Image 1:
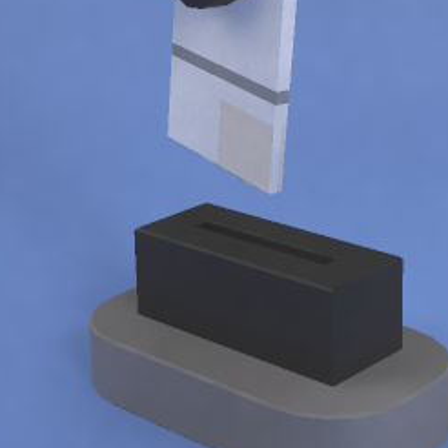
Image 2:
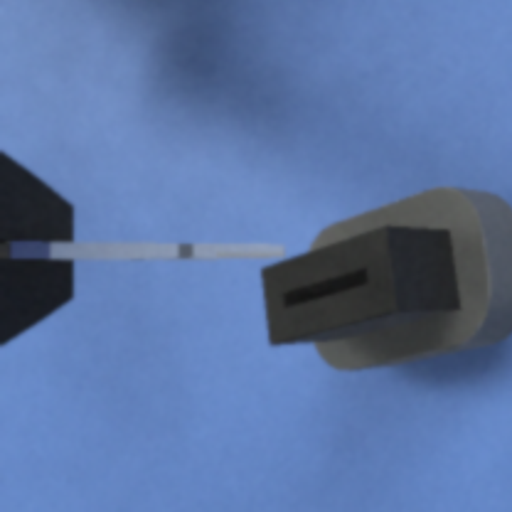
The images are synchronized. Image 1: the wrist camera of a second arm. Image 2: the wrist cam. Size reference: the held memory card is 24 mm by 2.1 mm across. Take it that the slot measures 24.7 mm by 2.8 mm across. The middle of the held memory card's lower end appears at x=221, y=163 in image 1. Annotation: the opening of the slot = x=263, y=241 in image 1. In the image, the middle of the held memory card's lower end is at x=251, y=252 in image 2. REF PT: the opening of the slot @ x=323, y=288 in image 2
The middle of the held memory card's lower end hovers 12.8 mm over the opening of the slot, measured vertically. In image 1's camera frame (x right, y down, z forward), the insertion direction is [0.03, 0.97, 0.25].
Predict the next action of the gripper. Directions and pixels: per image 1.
Tilt the held memory card's back end 5 degrees left and 5 degrees to the far side, pivoting on its leading end. Turn it 11 degrees counterclockwise, as seen from its back end. Shift the held memory card 6 mm right and 3 mm to the far side. Then slide it straight in.
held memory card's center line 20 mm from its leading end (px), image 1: x=230, y=24
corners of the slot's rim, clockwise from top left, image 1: x=194, y=225, x=207, y=220, x=337, y=258, x=324, y=264
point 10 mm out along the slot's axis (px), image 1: x=261, y=174
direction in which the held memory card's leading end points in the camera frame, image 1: [-0.05, 0.94, 0.33]
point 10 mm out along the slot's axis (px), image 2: x=266, y=289
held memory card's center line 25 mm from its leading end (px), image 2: x=52, y=251
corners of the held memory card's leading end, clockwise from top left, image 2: x=219, y=247, x=285, y=244, x=286, y=257, x=220, y=259
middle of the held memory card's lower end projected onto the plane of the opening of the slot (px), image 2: x=325, y=254
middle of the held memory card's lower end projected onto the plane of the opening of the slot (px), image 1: x=224, y=250
